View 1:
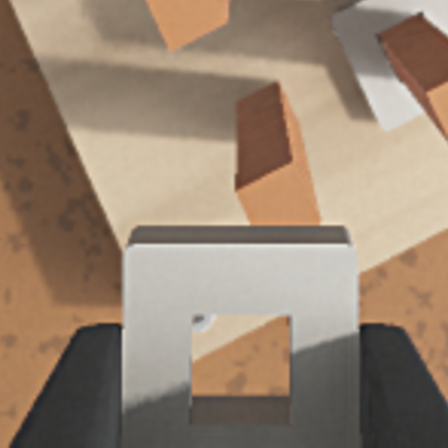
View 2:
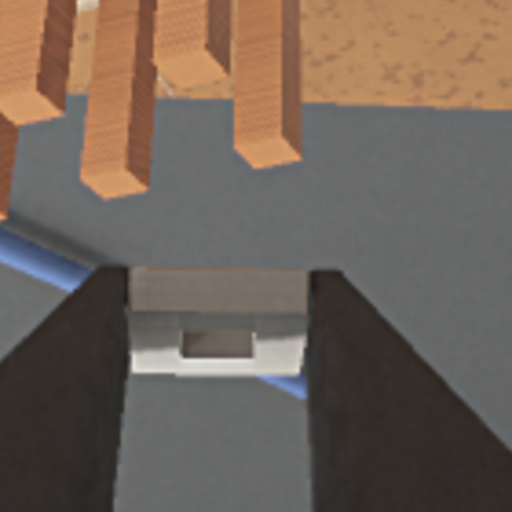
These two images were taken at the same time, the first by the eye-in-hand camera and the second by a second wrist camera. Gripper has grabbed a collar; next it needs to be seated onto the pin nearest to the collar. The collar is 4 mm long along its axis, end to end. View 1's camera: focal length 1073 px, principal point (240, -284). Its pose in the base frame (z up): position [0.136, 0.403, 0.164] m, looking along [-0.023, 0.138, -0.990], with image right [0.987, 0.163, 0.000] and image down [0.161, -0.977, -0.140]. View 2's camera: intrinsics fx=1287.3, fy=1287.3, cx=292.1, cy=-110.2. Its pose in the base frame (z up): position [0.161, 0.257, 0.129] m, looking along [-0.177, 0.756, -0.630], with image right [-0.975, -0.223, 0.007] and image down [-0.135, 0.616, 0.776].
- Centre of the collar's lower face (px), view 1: (240, 342)
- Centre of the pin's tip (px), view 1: (278, 207)
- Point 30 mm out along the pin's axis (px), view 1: (294, 350)
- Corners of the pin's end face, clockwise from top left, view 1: (235, 191), (293, 161), (322, 223), (263, 253)
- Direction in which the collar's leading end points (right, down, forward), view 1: [0.00, 0.14, 0.99]
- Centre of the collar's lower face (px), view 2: (218, 300)
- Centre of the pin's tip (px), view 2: (191, 69)
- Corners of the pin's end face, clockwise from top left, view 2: (152, 61), (205, 49), (230, 77), (178, 89)
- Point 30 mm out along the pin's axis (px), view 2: (177, 358)
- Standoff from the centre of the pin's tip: 0.0252 m
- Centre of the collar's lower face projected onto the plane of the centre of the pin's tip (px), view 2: (225, 63)
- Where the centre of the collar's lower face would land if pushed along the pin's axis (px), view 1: (240, 224)

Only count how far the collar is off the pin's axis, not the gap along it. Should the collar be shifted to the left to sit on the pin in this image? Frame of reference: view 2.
Yes

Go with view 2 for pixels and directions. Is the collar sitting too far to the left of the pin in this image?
No

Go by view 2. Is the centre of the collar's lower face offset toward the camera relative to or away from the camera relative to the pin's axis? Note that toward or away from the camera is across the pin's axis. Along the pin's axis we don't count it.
Toward

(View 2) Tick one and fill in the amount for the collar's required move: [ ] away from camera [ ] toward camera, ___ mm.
Away from camera, 1.5 mm

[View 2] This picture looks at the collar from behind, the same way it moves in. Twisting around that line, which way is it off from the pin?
Clockwise.

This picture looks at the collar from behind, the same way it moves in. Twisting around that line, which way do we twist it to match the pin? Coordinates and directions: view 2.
Counterclockwise.

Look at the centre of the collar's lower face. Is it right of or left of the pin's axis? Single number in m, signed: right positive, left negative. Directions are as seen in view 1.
-0.0036

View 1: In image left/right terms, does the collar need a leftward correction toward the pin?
No
